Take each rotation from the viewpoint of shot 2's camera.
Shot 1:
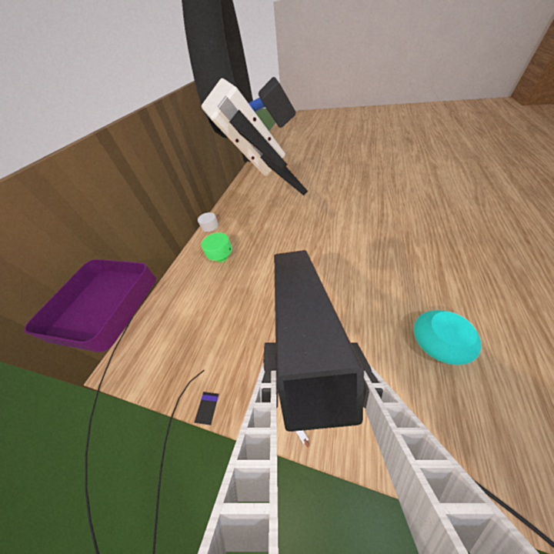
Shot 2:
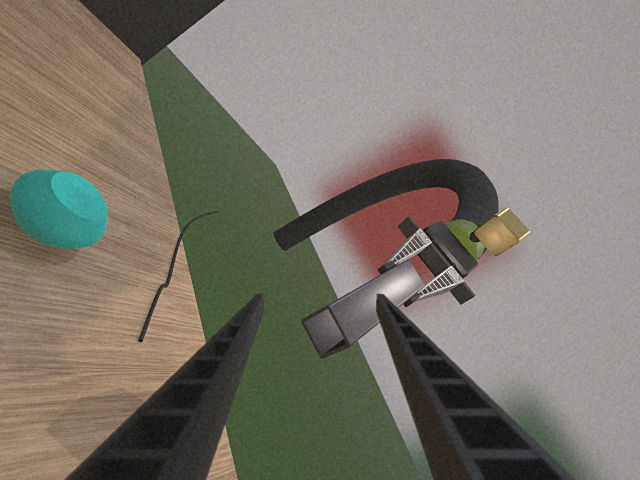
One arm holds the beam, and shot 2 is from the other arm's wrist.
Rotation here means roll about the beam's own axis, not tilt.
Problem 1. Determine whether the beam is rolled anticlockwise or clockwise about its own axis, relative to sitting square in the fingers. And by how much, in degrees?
Clockwise, 8°
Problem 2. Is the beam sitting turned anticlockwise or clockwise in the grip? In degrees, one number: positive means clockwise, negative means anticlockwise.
8
